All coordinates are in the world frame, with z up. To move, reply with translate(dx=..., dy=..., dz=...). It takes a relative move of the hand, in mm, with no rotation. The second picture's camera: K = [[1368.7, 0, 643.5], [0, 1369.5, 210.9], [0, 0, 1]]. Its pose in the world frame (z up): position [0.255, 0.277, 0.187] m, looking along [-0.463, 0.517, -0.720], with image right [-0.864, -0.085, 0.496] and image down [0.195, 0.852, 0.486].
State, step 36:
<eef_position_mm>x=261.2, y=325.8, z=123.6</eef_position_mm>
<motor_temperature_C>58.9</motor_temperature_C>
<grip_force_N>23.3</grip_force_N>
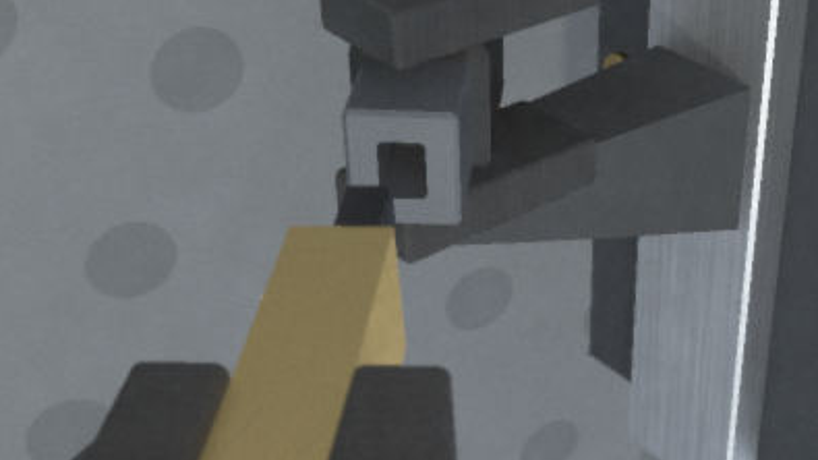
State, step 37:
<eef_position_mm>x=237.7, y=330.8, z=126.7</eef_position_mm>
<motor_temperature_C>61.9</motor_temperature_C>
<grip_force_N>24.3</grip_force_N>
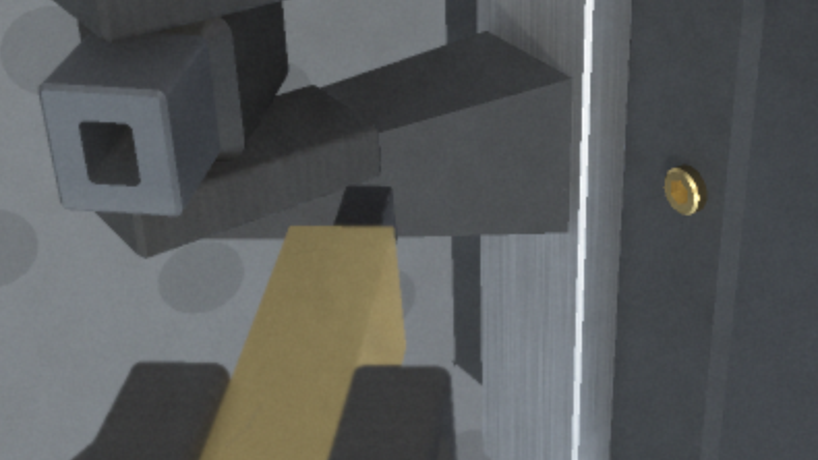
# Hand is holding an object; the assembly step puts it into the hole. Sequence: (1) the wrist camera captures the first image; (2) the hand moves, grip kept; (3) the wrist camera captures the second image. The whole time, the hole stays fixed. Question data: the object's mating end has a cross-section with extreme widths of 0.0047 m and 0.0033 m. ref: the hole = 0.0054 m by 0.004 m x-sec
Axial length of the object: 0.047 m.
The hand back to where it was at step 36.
translate(dx=23.5, dy=-5.0, dz=-3.1)

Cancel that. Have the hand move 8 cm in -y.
translate(dx=0.0, dy=-80.0, dz=0.0)
